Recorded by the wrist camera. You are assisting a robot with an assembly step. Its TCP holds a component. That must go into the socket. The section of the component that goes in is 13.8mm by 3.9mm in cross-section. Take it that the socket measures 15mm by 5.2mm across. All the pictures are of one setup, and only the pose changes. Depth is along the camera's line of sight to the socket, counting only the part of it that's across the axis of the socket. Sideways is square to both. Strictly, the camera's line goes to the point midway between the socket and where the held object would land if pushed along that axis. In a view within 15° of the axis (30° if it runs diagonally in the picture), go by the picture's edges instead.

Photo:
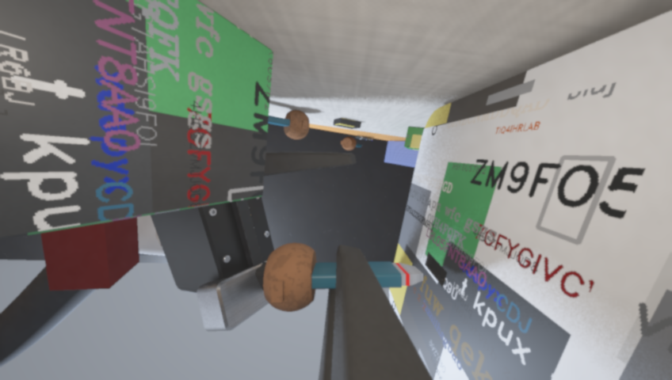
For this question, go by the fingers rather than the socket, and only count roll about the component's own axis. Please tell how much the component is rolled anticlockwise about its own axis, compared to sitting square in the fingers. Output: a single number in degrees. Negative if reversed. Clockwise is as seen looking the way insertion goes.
12

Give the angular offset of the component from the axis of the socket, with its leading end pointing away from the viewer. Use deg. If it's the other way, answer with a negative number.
-4

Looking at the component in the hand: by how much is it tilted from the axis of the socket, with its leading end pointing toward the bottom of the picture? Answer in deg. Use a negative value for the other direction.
-8

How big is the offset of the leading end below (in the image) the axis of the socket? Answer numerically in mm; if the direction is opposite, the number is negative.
2.6

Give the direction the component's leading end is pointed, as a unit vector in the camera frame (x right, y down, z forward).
[1.00, -0.02, -0.01]

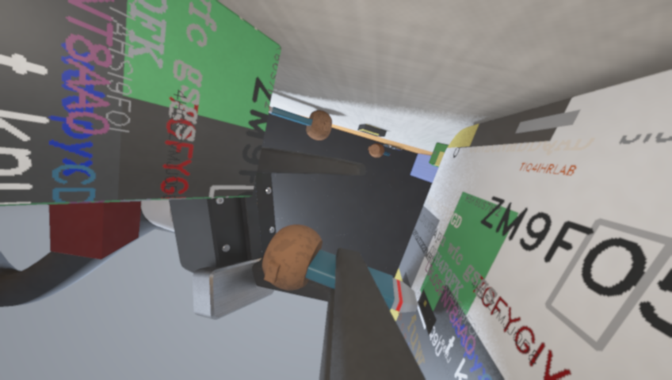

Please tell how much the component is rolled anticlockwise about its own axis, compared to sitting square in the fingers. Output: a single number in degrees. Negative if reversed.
-1

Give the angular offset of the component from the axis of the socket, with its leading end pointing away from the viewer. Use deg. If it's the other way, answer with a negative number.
-3

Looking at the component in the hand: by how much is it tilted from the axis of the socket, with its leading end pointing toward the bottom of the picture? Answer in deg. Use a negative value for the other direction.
2

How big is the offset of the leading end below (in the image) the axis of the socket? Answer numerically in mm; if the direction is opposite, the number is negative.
-1.8

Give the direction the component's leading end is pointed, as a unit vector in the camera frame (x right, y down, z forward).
[0.94, 0.31, -0.14]

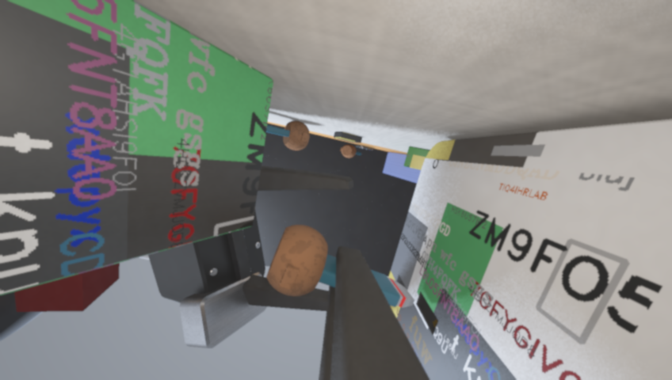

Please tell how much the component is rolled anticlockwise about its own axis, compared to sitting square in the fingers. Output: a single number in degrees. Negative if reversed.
4

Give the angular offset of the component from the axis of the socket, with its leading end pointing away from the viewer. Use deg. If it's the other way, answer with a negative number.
11

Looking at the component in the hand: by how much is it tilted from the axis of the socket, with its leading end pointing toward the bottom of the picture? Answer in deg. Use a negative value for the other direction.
6

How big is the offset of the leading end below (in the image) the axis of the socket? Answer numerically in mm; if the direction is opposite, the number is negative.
-4.3

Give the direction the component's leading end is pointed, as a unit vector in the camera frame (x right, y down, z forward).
[0.91, 0.37, 0.19]

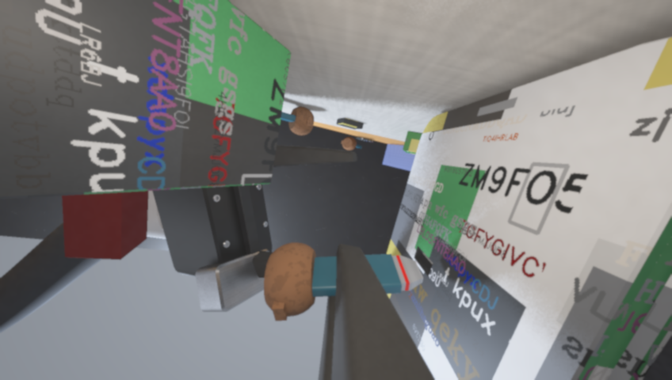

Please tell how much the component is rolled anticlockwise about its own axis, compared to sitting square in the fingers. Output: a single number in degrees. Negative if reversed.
-16

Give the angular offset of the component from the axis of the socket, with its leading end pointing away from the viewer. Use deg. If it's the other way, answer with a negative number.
-7

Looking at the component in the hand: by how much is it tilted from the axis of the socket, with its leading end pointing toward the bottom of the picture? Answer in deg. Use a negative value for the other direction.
-14

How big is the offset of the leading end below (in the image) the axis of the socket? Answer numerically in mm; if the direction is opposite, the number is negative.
4.7

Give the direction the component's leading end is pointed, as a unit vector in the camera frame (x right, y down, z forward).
[1.00, -0.05, -0.01]

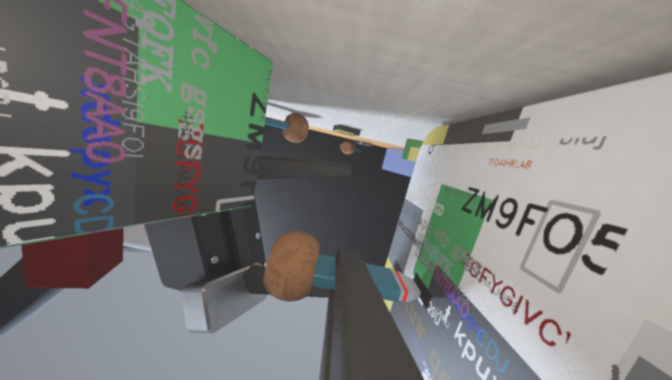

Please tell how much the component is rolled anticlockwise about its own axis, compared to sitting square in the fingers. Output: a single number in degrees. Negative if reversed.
0

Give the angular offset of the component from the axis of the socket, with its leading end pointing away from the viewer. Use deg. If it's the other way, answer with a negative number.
0

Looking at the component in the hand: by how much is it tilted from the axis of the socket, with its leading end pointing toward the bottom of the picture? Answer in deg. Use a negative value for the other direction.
0

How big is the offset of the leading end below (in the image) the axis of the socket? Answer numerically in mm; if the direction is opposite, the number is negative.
0.0

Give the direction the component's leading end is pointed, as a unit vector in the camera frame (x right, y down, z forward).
[0.98, 0.21, 0.05]

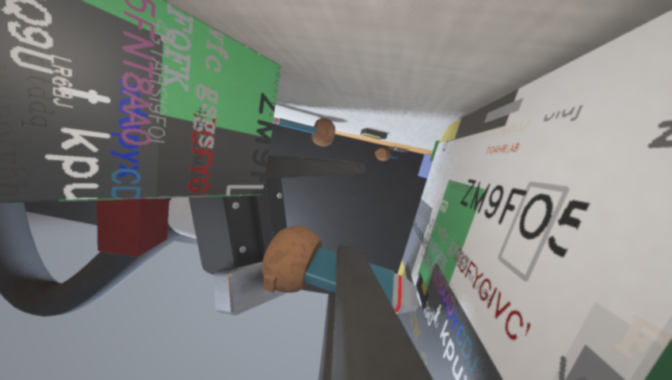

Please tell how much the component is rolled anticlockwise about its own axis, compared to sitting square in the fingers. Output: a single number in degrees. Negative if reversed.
-16

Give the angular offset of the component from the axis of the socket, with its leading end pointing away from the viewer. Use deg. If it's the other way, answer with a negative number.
-2

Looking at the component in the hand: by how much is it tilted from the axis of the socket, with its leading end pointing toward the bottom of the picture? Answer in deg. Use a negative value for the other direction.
1

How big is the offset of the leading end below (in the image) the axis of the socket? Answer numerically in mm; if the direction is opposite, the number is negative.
3.5

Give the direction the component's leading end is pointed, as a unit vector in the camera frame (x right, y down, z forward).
[0.95, 0.26, -0.18]

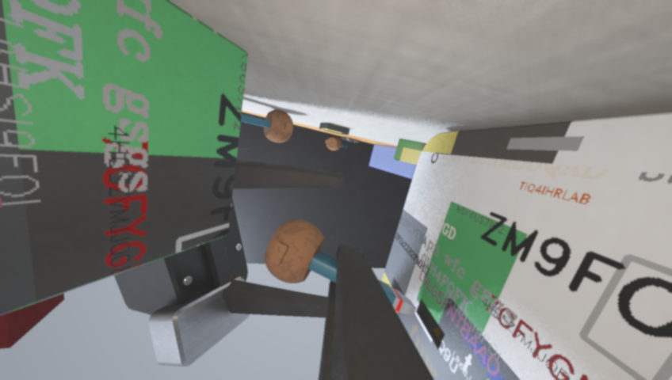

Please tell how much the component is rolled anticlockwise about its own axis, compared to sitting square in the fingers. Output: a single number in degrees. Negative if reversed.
18

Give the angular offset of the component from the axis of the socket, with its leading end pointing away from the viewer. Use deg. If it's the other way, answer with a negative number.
-7

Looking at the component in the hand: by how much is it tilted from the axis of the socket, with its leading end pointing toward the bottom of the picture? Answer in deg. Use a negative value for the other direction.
18

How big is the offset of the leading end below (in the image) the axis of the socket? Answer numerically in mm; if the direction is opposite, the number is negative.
-4.0

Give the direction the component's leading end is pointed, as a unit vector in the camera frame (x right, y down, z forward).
[0.91, 0.40, -0.12]

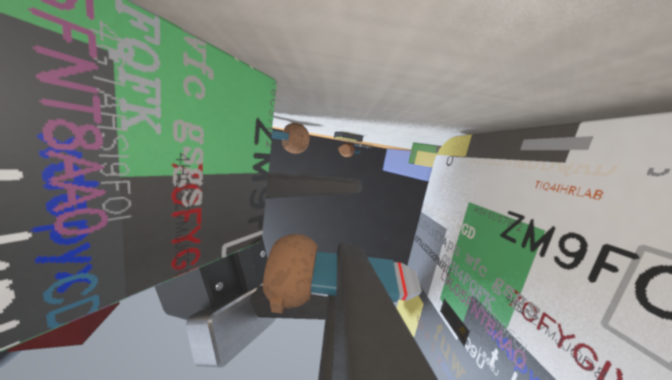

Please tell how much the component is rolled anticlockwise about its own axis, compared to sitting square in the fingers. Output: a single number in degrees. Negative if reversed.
-24

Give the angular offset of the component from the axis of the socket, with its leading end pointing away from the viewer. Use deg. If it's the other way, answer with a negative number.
-3

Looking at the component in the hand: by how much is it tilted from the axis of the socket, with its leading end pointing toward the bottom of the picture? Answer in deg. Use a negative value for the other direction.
-1

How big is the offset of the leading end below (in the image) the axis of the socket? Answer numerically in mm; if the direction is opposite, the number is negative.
-11.3

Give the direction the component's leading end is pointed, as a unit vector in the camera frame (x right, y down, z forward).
[0.99, 0.12, 0.01]
